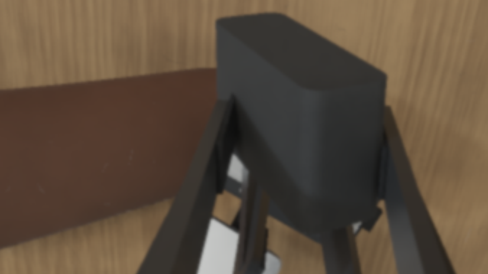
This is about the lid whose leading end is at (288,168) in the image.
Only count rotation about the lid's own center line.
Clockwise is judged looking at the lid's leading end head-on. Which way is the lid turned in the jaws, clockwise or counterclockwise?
Clockwise
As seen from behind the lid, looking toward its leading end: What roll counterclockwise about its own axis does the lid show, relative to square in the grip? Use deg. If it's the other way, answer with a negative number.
+28
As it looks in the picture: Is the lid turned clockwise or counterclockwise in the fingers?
Counterclockwise
